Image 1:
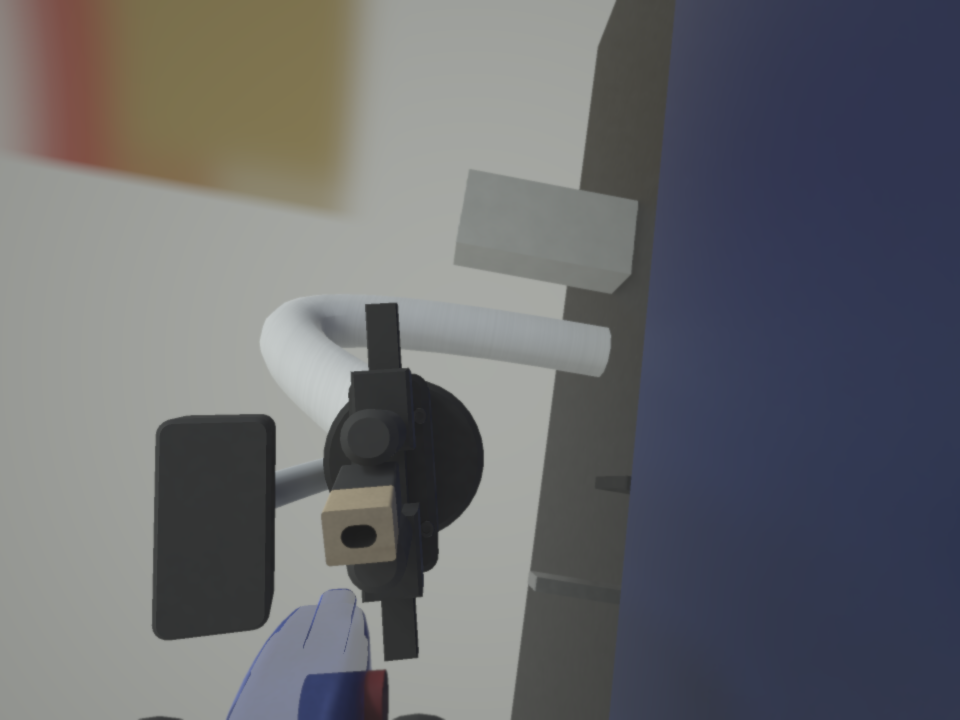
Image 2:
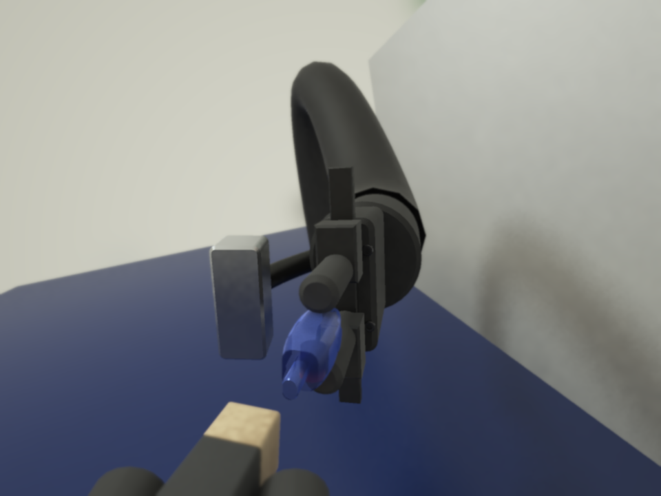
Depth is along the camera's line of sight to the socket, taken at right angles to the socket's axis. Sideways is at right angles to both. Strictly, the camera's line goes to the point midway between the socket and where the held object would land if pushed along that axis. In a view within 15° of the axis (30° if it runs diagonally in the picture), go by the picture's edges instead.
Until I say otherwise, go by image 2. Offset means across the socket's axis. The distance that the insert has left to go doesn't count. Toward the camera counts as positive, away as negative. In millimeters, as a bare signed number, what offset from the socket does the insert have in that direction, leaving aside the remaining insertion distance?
2.6

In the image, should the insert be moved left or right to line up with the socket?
Left
